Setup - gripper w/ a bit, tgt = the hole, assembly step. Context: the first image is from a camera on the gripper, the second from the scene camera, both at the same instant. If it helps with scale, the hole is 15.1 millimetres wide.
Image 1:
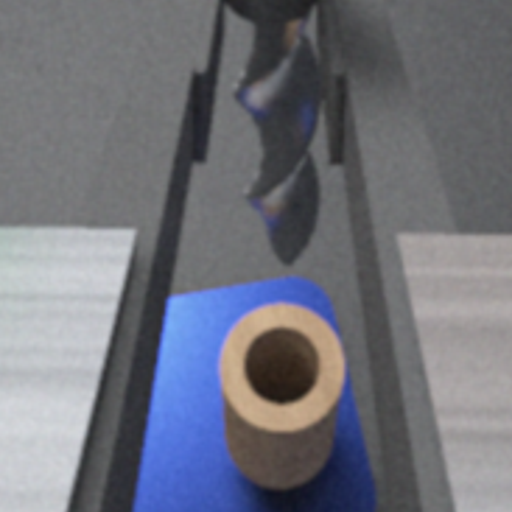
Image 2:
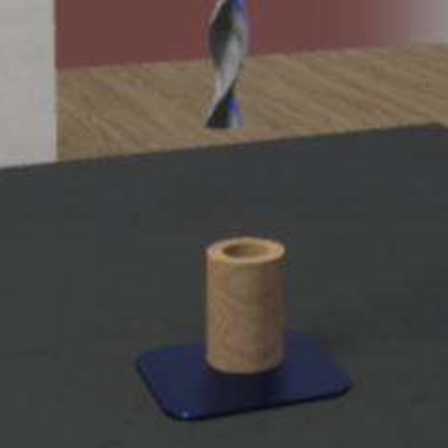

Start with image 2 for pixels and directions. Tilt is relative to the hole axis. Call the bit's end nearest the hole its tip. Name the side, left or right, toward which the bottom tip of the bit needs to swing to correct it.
right
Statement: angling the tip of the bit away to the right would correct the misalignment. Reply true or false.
true
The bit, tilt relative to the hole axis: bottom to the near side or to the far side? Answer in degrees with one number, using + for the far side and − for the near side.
2
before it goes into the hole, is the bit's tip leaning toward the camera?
no
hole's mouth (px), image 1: (282, 364)
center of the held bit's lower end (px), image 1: (283, 231)
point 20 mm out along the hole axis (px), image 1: (284, 322)
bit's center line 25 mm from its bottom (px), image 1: (280, 161)
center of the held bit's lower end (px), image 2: (223, 126)
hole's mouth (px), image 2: (245, 250)
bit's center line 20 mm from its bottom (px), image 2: (226, 63)
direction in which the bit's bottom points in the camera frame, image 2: [-0.08, 0.98, 0.20]
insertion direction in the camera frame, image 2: [-0.03, 0.98, 0.17]
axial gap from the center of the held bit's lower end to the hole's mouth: 40.6 mm
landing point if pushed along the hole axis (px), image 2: (223, 252)
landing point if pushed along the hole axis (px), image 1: (279, 328)
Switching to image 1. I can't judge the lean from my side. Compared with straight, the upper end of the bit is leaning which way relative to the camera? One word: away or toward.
toward
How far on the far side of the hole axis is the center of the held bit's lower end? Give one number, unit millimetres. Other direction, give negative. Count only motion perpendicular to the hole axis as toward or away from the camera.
7.1
